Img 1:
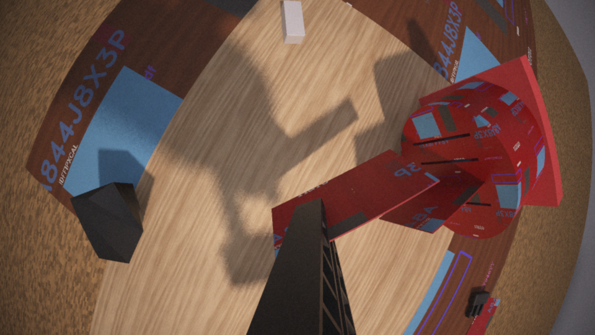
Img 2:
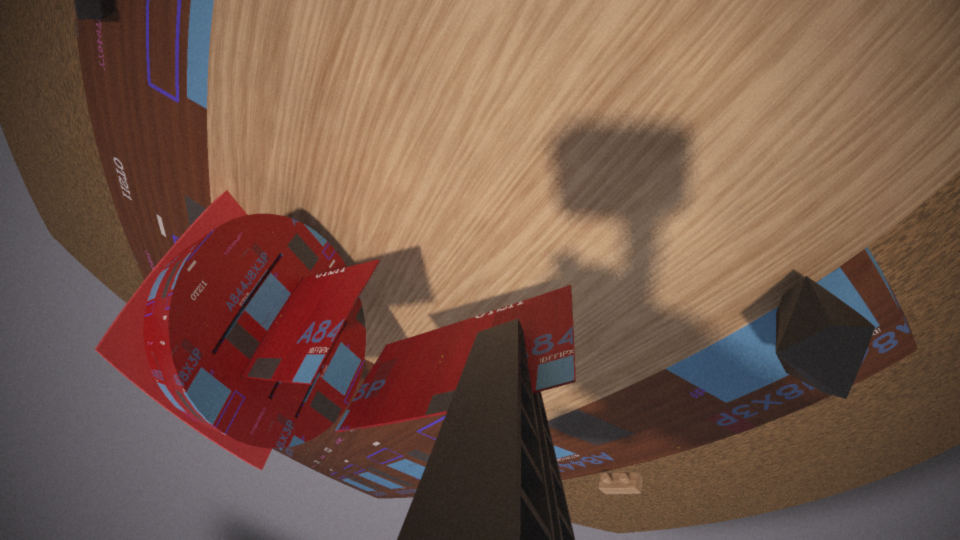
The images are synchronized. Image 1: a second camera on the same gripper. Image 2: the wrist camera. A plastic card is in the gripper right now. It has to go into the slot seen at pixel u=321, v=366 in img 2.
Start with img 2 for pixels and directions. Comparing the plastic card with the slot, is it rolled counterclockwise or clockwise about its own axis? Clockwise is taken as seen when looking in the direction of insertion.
clockwise
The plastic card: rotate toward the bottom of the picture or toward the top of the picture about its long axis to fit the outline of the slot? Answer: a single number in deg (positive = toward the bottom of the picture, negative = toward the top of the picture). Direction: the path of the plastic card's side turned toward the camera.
+17
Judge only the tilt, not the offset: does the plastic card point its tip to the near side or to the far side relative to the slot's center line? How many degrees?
near side, 8 deg
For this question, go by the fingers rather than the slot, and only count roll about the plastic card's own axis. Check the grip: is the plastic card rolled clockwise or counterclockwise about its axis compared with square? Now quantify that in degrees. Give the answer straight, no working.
0 deg
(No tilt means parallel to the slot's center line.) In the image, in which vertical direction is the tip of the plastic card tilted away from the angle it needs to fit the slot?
Down
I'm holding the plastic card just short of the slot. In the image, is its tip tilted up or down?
Down
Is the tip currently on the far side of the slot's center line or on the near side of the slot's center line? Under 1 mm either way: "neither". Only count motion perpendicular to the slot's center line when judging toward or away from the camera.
near side
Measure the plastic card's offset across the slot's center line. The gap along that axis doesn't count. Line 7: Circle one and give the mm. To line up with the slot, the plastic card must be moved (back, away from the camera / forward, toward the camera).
Back, away from the camera, 4 mm
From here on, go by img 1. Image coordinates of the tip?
(411, 162)
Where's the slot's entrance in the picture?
(438, 140)
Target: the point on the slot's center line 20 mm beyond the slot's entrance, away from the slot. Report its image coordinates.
(419, 153)
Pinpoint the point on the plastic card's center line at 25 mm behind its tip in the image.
(373, 183)
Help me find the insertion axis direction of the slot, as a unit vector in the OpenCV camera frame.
[0.86, -0.45, 0.24]
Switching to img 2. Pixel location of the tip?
(363, 383)
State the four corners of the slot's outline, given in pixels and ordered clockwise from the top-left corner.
(344, 320), (346, 322), (297, 417), (294, 415)
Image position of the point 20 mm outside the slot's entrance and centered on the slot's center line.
(348, 367)
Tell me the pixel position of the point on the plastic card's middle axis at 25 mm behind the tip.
(413, 371)
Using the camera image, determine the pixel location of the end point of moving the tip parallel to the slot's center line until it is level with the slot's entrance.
(315, 380)
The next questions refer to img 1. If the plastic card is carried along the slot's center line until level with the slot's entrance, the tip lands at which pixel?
(446, 138)
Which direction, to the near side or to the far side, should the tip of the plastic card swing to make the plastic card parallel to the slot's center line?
far side
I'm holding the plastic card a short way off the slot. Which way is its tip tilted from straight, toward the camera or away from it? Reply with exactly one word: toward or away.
toward
